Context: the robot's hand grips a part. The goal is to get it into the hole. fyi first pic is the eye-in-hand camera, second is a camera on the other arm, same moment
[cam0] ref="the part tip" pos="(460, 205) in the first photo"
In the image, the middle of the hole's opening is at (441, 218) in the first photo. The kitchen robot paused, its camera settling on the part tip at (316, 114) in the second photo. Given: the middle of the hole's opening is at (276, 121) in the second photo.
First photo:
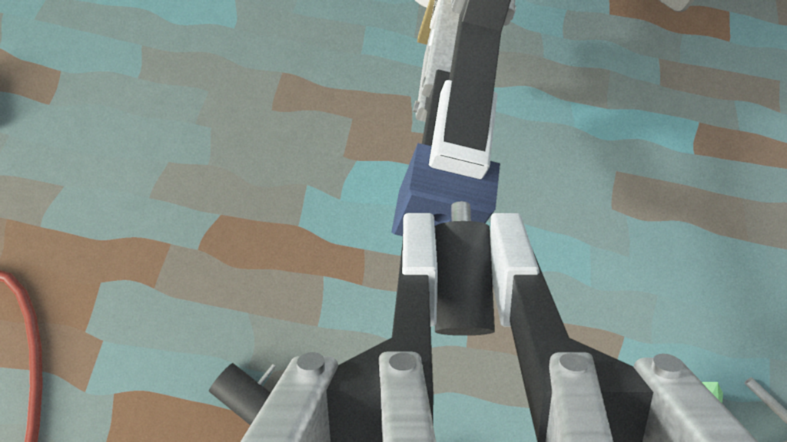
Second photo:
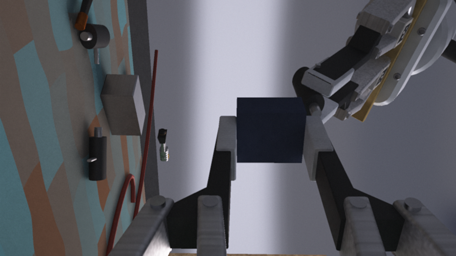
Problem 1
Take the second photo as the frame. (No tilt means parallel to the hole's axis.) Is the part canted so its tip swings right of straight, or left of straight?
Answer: Right

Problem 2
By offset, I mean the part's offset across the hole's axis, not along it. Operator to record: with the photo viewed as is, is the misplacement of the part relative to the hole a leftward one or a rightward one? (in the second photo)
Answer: Rightward

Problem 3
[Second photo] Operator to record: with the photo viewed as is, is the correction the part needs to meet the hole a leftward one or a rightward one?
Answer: Leftward

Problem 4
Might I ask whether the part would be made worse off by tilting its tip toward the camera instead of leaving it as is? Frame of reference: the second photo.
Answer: No
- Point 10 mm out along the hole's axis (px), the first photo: (436, 250)
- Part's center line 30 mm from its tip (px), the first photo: (464, 323)
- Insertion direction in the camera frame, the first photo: [0.16, -0.87, 0.46]
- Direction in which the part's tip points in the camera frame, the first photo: [0.01, -0.93, 0.36]
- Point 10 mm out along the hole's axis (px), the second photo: (274, 111)
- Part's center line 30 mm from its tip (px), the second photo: (302, 80)
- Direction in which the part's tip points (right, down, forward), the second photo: [0.06, 0.62, -0.78]
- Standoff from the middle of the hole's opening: 5 mm
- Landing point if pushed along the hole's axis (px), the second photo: (318, 119)
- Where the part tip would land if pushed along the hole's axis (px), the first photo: (463, 187)

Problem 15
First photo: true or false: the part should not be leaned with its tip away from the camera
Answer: false

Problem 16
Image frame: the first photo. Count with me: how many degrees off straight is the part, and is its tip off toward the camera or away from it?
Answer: 7 degrees, toward the camera.
